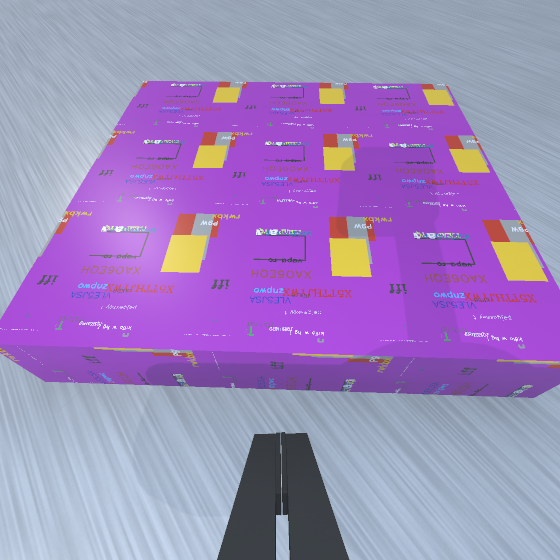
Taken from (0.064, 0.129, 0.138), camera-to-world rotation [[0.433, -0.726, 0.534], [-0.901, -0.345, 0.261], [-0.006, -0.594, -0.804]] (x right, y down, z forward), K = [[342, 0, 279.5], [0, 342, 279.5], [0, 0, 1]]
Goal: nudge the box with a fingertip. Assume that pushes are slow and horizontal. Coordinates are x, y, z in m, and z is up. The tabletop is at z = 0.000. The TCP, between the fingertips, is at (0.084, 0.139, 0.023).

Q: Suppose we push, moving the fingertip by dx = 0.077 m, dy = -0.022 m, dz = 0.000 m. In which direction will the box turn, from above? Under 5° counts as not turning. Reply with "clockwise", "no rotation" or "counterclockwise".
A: counterclockwise
